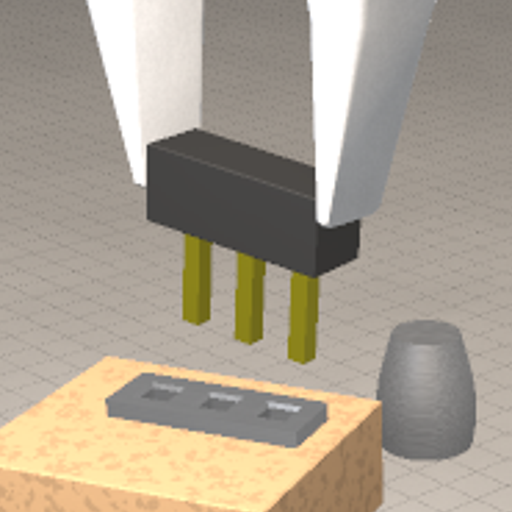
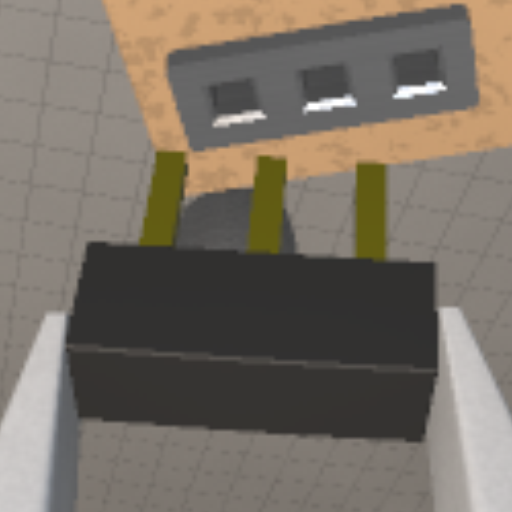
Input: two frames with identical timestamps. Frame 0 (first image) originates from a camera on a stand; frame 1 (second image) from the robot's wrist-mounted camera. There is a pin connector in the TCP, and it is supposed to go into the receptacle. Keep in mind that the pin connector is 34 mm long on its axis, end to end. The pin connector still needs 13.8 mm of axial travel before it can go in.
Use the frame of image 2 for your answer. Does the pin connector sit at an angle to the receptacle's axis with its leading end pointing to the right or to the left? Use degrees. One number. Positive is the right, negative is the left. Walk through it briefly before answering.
Leading end at (271, 167)
30 mm back along its center line: (252, 368)
If it were straight, that would be at (278, 367)
The difference has a component of 25.7 px to the left
At about 9.64 px/mm, that's 25.7 / 9.64 = 2.7 mm
Its rear end leans asin(2.7 / 30) = 5° that way, so its leading end points to the right
So: 5

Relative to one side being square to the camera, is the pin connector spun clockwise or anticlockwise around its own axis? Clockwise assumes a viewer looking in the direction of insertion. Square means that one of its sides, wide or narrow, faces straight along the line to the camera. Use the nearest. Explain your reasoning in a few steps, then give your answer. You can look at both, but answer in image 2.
Across its leading end, its midline runs from (157, 160) to (386, 174)
Square to the camera, that would run from (157, 156) to (385, 178)
So it's rolled about 3° anticlockwise
So: anticlockwise

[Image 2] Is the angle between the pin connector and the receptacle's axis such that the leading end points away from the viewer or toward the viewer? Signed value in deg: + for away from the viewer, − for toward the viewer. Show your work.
Leading end at (271, 167)
30 mm back along its center line: (252, 368)
If it were straight, that would be at (278, 367)
The difference has a component of 0.1 px toward the viewer
At about 5.78 px/mm, that's 0.1 / 5.78 = 0.0 mm
Its rear end leans asin(0.0 / 30) = 0° that way
So: 0

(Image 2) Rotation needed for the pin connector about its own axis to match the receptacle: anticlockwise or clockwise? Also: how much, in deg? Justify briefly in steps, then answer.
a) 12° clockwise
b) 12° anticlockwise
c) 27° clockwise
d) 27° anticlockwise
Across its leading end, its midline runs from (157, 160) to (386, 174)
Matched to the receptacle, that would run from (161, 177) to (385, 156)
So it's rolled about 12° clockwise
So: b
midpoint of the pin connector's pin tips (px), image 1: (248, 339)
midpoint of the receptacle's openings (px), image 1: (217, 401)
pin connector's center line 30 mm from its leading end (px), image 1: (254, 183)
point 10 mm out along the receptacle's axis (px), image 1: (214, 351)
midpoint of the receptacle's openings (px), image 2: (325, 87)
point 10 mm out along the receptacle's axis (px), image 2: (330, 140)
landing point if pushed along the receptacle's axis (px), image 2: (269, 93)
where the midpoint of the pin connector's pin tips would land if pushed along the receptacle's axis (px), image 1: (251, 408)

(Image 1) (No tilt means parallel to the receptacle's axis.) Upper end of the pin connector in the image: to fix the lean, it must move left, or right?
left

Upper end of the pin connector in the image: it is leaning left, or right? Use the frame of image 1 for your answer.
right

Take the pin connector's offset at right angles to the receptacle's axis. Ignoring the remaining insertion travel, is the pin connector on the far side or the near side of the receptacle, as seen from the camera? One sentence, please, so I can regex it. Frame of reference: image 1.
It is on the near side.
